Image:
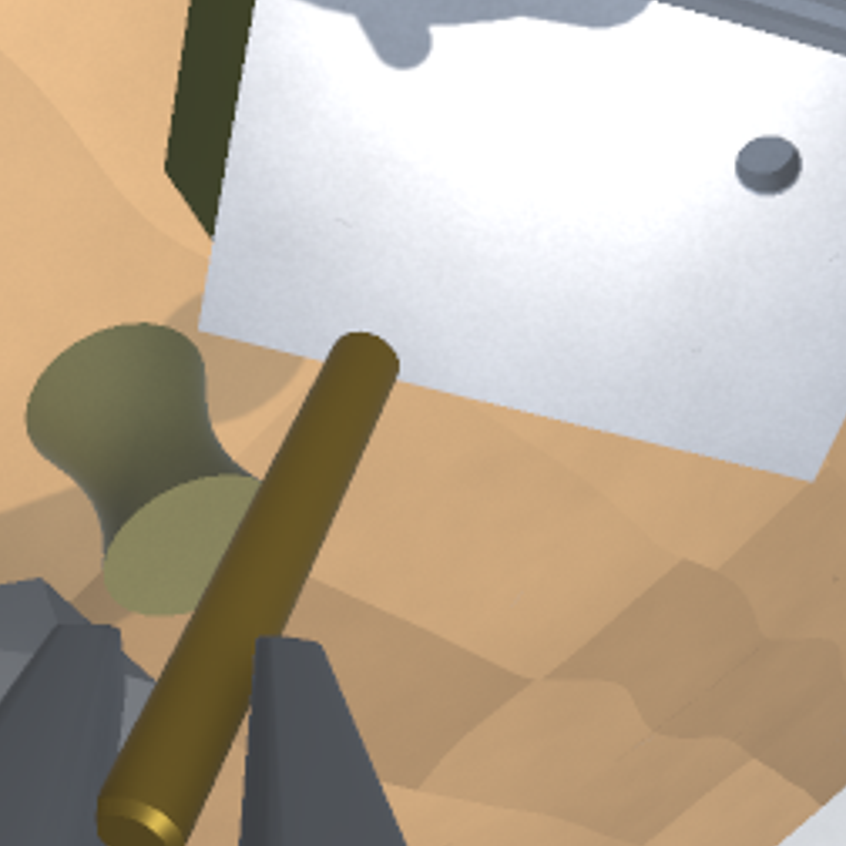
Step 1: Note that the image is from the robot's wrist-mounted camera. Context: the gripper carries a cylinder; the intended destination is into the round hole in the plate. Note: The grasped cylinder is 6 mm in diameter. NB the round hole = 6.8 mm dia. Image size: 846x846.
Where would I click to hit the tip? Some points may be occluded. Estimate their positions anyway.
(367, 357)

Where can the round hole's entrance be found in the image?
(768, 166)

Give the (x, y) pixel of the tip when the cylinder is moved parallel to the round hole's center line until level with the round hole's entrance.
(415, 147)

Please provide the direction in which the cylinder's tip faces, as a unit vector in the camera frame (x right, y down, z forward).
[0.28, -0.52, 0.80]

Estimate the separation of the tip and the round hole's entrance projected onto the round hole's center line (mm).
39.0 mm

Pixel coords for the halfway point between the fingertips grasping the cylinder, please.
(189, 662)

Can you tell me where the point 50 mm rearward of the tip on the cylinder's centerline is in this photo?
(145, 813)

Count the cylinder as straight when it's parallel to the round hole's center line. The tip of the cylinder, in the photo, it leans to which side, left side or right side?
right

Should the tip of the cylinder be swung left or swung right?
It should be swung left.

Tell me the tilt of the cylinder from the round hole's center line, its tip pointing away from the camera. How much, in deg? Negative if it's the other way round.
2

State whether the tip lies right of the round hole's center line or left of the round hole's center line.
left

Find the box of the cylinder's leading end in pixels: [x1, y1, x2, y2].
[342, 334, 392, 379]

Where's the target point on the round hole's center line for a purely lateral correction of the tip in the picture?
(814, 382)

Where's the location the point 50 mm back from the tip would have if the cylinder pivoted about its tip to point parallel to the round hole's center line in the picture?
(252, 842)

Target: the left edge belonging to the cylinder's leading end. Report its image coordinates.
(342, 354)
